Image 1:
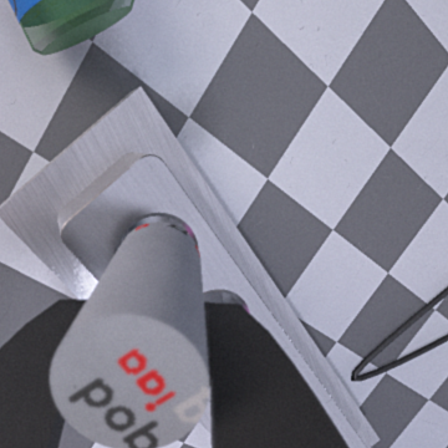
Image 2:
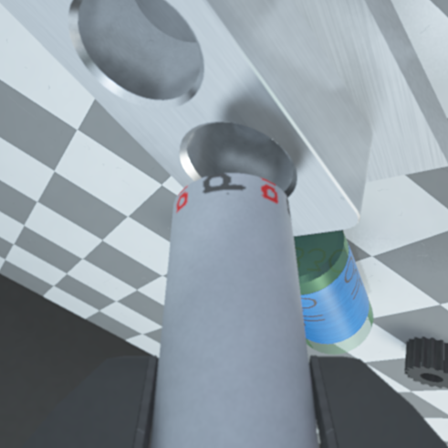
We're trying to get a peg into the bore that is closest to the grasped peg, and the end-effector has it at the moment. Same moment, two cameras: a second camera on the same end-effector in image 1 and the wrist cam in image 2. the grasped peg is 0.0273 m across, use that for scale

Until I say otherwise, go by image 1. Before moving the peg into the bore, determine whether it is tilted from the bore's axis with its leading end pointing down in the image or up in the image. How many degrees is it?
1° up
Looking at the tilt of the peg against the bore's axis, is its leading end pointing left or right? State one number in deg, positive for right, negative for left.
18
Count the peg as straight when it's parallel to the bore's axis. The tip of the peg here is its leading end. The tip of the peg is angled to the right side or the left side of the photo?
It is angled to the right side.
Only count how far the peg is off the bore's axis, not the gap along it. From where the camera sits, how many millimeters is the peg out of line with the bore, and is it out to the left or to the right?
3 mm, to the left
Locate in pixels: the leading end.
(158,263)
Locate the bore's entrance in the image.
(157,256)
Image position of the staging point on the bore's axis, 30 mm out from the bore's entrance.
(182,281)
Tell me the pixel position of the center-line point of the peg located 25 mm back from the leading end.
(152,290)
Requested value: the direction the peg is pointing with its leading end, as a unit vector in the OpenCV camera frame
[0.06, -0.39, 0.92]
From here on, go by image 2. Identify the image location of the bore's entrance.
(236,168)
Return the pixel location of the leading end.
(231,211)
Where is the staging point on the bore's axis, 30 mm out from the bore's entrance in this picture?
(194,271)
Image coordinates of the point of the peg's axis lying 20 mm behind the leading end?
(232,290)
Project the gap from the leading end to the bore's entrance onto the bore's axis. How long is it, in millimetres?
12 mm
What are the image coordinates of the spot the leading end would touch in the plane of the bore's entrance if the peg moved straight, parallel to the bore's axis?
(246,173)
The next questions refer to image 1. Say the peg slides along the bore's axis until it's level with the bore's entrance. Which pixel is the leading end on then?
(150,254)
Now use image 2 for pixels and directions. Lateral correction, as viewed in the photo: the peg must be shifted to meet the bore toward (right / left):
Left
